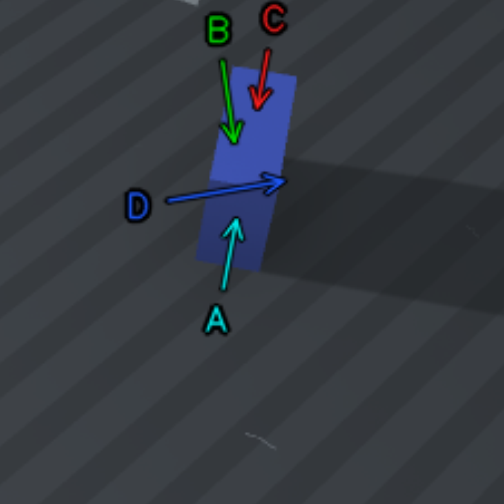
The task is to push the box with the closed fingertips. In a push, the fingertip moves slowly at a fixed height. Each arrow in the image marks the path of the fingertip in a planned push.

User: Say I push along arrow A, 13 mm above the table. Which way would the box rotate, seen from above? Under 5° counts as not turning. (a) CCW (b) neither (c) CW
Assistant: b

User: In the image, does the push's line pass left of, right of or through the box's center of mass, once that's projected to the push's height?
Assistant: Through it

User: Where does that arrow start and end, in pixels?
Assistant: From (223, 289) to (236, 220)
